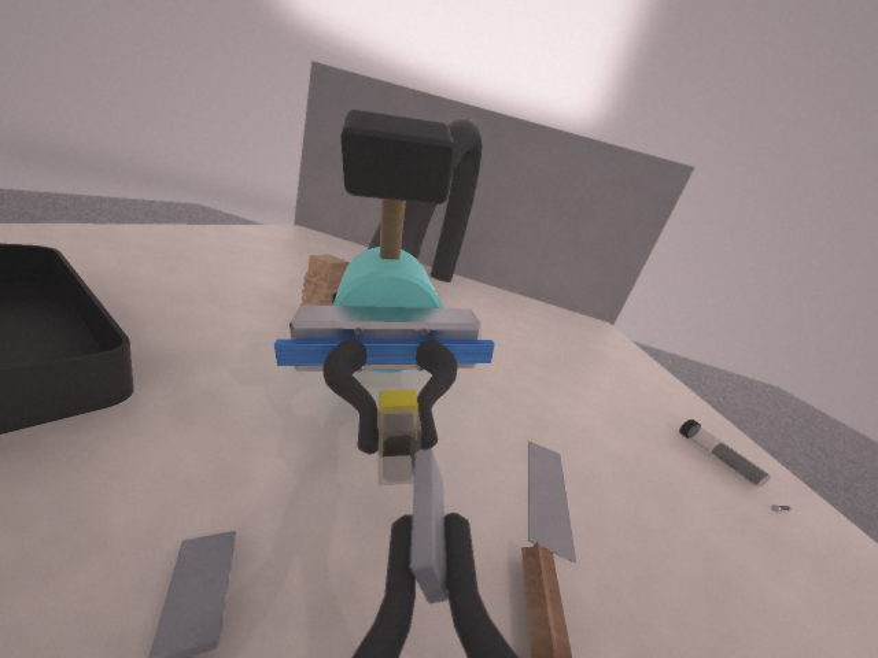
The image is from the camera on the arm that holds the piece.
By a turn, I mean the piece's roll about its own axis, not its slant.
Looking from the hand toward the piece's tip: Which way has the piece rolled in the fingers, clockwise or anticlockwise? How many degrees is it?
13 degrees anticlockwise

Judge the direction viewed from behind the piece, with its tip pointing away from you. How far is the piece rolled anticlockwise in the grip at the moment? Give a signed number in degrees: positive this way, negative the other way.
13

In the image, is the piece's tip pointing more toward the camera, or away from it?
away
